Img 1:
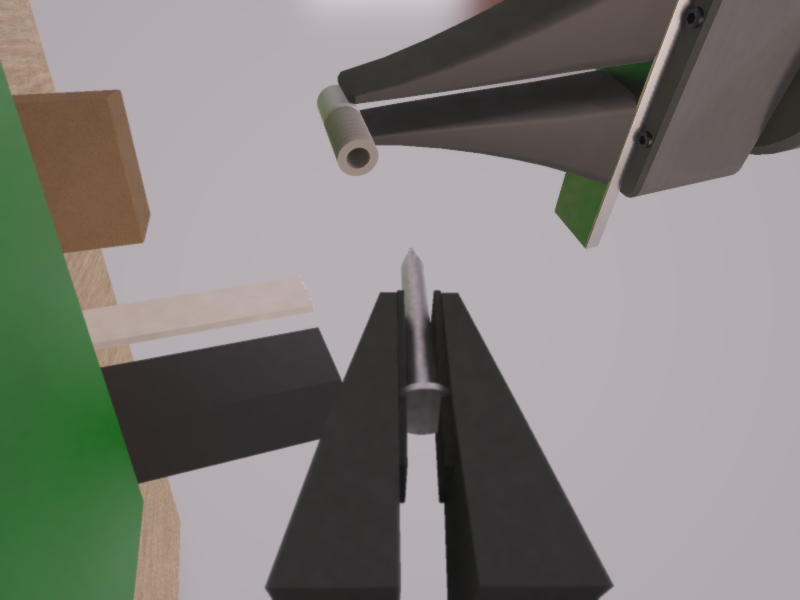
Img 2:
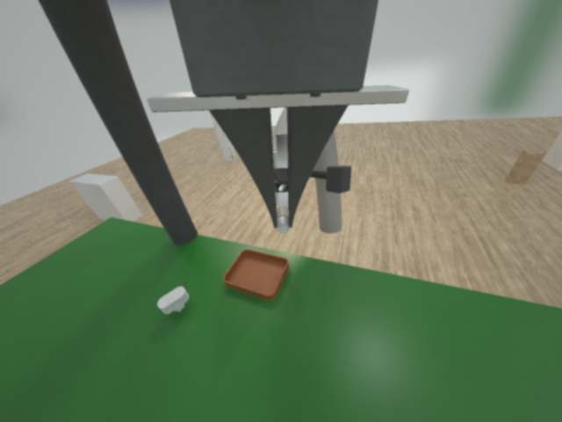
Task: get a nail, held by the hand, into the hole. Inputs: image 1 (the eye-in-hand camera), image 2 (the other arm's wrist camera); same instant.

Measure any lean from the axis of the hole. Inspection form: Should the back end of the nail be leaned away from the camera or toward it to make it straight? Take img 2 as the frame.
The back end should be leaned 15° toward the camera.
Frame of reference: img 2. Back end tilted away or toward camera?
away
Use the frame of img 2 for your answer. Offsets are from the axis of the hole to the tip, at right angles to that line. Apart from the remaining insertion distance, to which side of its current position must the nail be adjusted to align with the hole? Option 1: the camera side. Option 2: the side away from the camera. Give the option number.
2
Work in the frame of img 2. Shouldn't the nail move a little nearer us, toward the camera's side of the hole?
No
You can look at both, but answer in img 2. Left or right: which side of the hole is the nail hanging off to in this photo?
left
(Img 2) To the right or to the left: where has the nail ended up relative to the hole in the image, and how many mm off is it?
To the left, 1.9 mm
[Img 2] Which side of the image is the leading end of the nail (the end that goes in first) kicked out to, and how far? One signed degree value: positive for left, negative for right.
10°
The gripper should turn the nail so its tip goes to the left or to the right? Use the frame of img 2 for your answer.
So the tip goes to the right.
